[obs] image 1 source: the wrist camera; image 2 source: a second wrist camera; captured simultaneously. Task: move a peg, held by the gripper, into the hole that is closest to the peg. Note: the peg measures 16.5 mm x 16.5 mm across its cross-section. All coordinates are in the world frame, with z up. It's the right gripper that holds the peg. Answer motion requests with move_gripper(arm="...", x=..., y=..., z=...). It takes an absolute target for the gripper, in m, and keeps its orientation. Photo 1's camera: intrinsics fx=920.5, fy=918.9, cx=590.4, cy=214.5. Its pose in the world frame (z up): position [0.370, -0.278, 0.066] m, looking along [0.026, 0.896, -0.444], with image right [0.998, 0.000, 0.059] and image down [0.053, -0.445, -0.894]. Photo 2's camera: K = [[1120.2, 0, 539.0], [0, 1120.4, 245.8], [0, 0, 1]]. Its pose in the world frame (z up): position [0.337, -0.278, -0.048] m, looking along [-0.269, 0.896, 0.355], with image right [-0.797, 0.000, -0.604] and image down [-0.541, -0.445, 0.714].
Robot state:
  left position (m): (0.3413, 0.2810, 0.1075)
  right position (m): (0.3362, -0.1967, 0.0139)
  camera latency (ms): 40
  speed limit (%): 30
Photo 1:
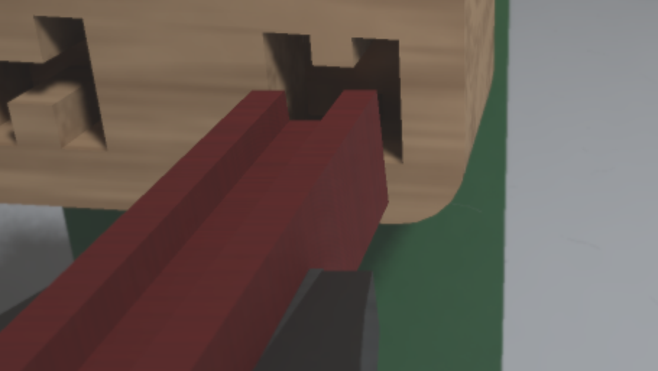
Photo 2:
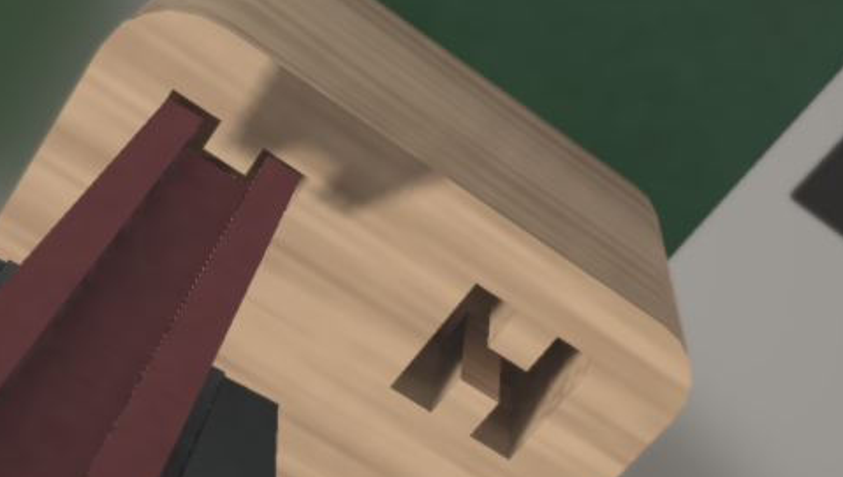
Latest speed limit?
30%

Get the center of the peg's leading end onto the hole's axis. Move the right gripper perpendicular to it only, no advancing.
move_gripper(arm="right", x=0.3362, y=-0.1967, z=0.0180)
